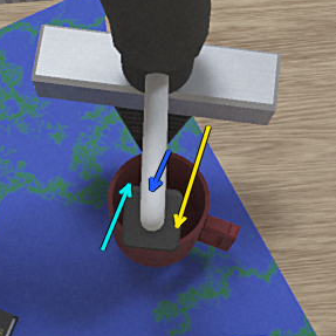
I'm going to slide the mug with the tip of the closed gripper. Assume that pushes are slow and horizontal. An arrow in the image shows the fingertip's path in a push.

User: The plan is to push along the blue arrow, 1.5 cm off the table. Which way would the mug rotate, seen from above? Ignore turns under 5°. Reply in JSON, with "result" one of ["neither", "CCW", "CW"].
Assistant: {"result": "CCW"}
